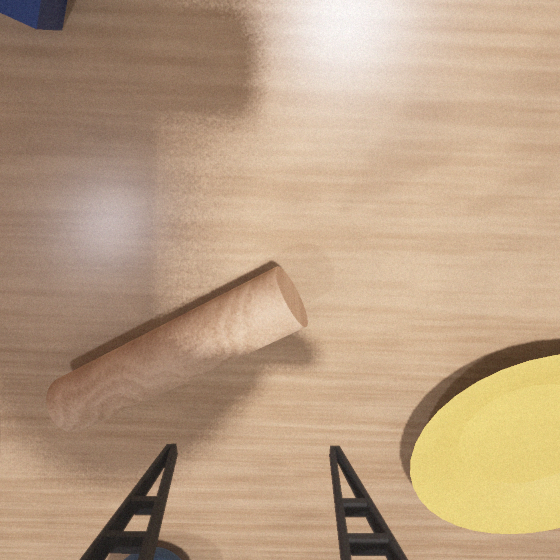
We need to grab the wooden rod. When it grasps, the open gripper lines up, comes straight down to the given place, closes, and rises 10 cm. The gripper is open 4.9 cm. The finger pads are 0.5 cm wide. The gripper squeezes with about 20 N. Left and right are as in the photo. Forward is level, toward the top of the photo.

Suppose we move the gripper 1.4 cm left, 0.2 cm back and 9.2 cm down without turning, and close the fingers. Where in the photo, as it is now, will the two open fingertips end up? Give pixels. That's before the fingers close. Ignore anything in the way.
(187, 302) and (283, 303)

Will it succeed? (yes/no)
no
